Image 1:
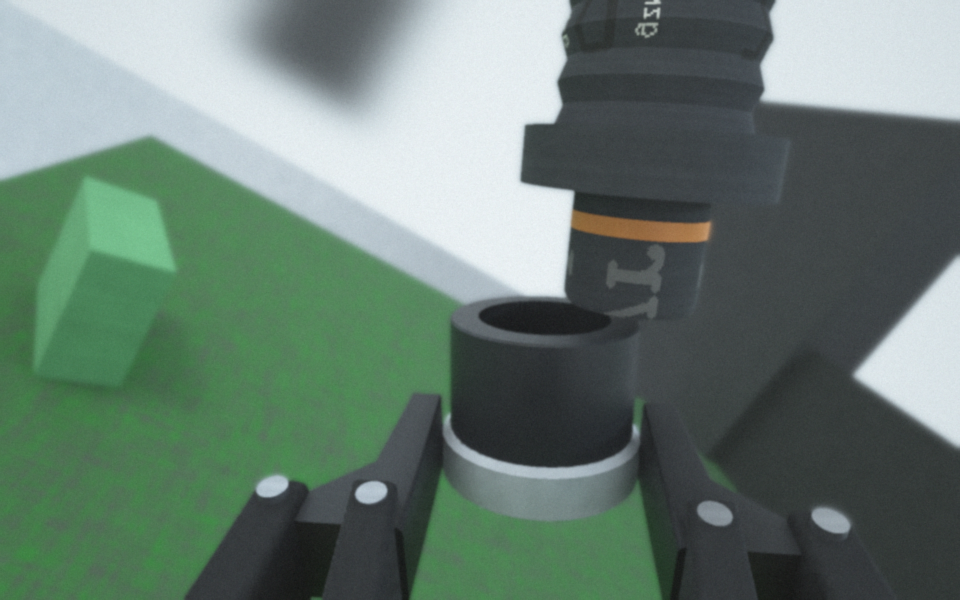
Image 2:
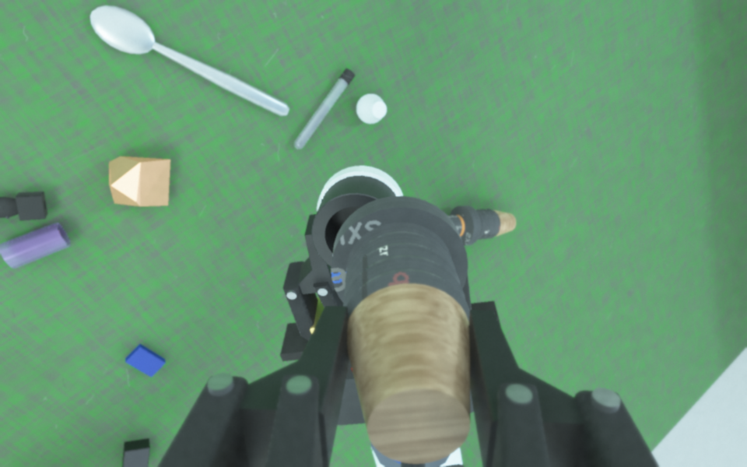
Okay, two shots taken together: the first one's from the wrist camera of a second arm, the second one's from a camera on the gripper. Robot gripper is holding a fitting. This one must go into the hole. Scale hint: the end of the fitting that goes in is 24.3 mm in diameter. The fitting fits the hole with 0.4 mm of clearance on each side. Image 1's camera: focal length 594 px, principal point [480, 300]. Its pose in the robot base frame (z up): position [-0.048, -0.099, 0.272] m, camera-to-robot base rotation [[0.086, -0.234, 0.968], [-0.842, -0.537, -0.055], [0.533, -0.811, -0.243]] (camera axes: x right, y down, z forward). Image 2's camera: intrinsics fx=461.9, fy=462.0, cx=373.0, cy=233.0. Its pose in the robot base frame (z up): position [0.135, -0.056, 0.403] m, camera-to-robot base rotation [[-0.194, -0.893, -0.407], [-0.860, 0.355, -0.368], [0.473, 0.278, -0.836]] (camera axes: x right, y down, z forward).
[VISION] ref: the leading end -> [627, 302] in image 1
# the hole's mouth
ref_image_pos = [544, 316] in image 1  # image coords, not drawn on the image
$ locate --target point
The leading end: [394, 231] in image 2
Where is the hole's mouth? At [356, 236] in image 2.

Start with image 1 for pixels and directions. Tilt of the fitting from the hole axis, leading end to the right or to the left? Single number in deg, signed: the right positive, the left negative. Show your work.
Leading end at [627, 302]
50 mm back along its center line: [666, 12]
If it were straight, that would be at [647, 13]
The difference has a component of 18.5 px to the right
At about 6.2 px/mm, that's 18.5 / 6.2 = 3.0 mm
Its rear end leans asin(3.0 / 50) = 3° that way, so its leading end points to the left
Final answer: -3
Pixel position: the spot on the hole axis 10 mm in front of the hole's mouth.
[545, 264]
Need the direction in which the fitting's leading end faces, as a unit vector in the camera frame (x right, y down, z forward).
[-0.07, 0.97, 0.25]
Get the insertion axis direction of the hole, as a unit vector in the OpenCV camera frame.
[-0.01, 0.97, 0.24]
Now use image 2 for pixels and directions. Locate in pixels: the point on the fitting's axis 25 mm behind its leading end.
[398, 262]
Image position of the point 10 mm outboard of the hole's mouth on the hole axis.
[354, 247]
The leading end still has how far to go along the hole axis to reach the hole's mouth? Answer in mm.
3.0 mm
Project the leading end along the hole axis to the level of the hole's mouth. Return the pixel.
[394, 228]
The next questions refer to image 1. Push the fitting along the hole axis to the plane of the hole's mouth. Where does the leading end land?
[626, 317]
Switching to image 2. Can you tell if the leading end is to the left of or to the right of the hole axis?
right
